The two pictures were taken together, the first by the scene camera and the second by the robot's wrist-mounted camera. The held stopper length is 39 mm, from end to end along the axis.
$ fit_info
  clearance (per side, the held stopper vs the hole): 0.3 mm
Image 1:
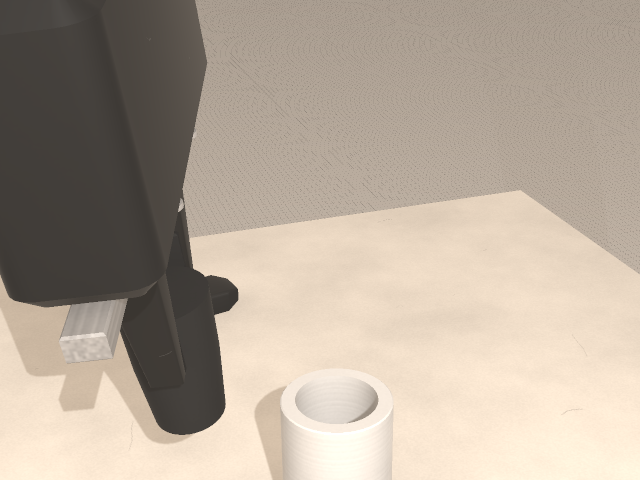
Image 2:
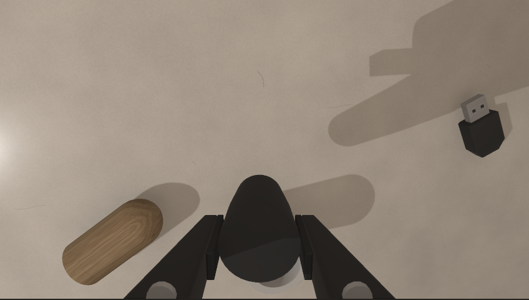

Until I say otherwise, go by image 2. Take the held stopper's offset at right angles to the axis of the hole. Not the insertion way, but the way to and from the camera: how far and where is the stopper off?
41 mm too close to the camera
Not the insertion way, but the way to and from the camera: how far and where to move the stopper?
41 mm farther from the camera
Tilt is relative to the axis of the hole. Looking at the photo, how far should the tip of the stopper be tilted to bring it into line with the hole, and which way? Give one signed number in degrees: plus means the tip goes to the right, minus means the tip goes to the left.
-6°
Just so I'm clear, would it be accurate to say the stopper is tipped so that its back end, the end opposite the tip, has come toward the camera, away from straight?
Yes
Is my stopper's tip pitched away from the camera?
Yes.
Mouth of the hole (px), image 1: (336, 398)
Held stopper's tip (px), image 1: (190, 409)
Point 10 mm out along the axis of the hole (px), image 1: (336, 368)
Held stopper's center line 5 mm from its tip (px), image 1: (186, 395)
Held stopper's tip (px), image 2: (259, 196)
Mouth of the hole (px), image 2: (276, 267)
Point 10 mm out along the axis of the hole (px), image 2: (280, 282)
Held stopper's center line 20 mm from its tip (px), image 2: (259, 217)
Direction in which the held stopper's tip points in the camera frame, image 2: [0.00, -0.20, 0.98]
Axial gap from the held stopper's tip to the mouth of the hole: 4 mm
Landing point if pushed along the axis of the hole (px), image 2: (258, 192)
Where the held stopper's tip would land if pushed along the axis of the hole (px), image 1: (191, 421)
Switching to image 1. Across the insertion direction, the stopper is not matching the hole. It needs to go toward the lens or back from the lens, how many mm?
Back from the lens, 7 mm.
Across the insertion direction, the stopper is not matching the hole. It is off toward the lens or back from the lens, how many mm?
Toward the lens, 7 mm.
